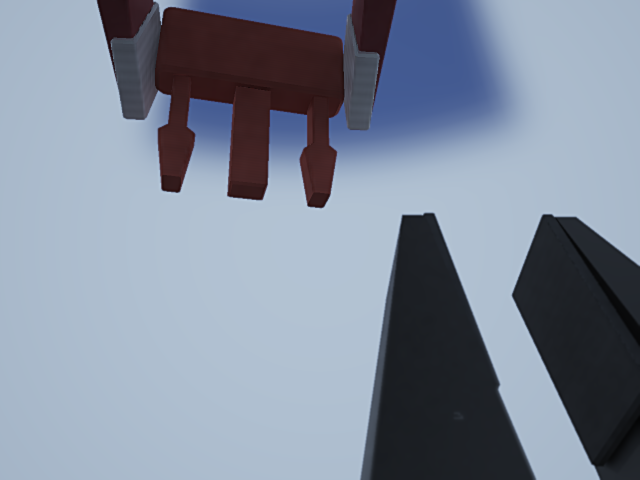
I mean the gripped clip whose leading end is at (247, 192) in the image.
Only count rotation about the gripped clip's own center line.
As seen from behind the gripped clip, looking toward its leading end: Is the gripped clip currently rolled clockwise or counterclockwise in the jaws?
counterclockwise
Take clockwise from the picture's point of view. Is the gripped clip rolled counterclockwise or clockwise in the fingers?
clockwise
